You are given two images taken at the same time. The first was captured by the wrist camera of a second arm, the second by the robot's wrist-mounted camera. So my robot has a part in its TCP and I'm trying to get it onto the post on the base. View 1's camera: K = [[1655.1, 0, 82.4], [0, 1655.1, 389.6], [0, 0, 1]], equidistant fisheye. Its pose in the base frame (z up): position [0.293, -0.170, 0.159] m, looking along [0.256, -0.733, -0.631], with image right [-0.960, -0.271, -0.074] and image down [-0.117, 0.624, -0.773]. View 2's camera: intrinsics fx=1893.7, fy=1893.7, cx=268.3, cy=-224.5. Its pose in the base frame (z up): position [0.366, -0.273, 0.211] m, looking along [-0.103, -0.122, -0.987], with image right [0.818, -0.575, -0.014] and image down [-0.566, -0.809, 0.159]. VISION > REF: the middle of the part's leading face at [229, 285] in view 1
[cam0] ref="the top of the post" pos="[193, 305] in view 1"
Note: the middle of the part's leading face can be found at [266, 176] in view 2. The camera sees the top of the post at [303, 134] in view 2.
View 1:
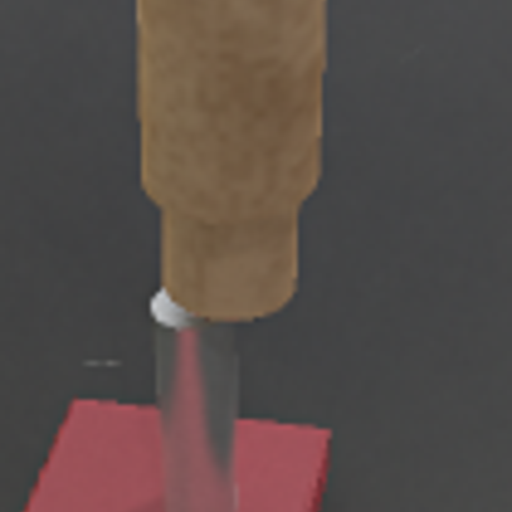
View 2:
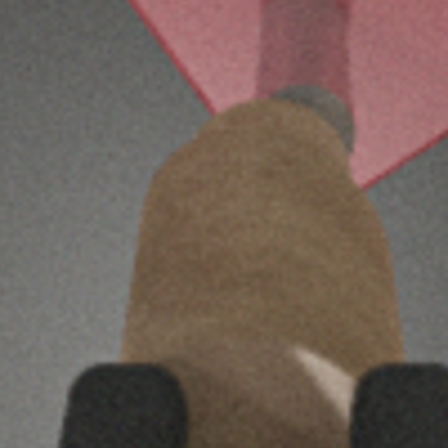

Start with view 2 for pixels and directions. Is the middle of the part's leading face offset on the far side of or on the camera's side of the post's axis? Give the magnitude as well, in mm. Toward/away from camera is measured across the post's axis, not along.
far side, 3 mm
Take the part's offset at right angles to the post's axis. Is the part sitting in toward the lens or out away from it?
out
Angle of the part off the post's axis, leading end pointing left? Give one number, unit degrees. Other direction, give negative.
+0.8
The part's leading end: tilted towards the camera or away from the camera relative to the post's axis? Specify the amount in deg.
towards, 3.2°
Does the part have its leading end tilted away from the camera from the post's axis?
no
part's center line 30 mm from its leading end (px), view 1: [231, 52]
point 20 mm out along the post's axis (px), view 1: [186, 161]
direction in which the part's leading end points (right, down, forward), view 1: [0.04, 0.80, 0.60]
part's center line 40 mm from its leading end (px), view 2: [266, 411]
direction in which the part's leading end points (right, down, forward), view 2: [0.00, -0.21, 0.98]
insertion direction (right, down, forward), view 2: [0.01, -0.16, 0.99]
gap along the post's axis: 3 mm
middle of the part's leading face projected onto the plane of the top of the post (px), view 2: [267, 163]
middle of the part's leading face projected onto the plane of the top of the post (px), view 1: [230, 307]
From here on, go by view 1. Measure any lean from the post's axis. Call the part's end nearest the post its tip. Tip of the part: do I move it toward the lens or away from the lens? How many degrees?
Away from the lens, 2.7°
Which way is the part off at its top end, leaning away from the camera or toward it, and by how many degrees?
Away from the camera, 2.7°
